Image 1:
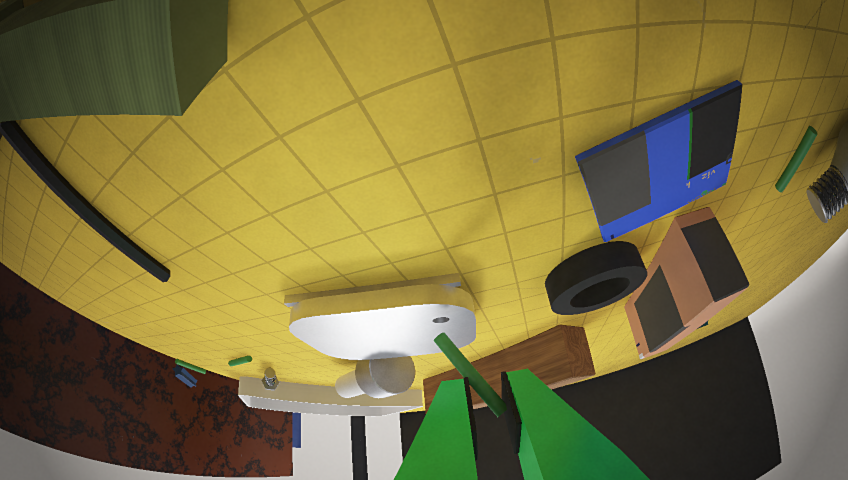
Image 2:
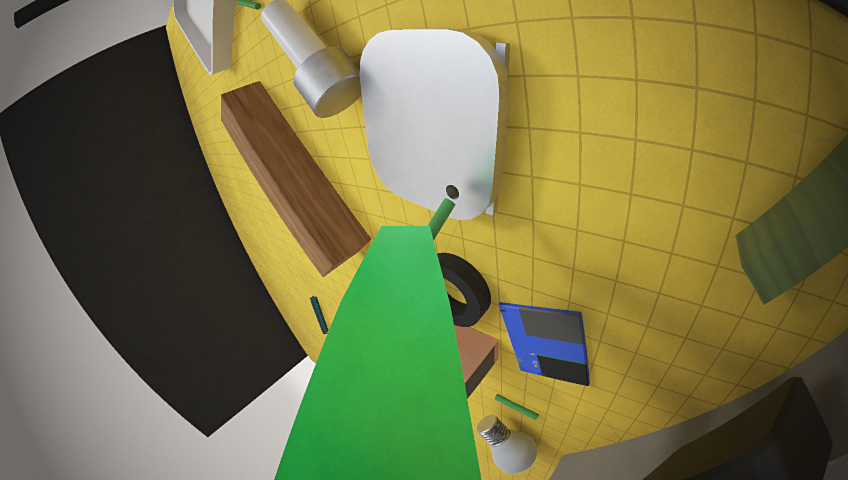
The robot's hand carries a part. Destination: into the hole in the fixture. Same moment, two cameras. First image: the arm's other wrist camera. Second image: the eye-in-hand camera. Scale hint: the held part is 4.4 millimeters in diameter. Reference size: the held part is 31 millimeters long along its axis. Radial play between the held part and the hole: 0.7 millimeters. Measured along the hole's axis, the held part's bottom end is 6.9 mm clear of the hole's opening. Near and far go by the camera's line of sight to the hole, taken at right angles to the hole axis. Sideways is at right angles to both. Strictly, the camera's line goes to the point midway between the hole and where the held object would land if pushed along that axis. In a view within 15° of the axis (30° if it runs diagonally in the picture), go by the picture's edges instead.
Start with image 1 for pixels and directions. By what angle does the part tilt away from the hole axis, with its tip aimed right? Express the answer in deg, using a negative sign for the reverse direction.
-32
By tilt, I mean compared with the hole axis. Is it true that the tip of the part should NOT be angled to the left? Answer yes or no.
yes
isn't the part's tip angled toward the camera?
no
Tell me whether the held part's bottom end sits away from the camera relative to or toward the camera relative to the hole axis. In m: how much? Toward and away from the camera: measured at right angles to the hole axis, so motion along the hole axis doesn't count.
toward, 0.004 m
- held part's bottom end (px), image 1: [439, 336]
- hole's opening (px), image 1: [440, 320]
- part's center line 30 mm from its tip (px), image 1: [501, 410]
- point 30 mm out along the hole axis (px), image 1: [450, 409]
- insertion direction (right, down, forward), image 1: [-0.08, -0.82, 0.57]
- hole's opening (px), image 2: [452, 192]
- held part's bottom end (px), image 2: [449, 202]
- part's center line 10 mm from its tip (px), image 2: [434, 226]
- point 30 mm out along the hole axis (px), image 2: [394, 234]
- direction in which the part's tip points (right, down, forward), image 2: [0.52, -0.84, 0.17]
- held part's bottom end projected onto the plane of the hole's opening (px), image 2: [461, 193]
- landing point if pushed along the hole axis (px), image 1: [437, 316]
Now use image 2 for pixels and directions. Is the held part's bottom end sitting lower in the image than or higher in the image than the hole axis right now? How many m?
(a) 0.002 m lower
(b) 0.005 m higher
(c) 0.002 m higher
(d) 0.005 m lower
a
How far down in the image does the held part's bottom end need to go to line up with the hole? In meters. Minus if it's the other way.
-0.002
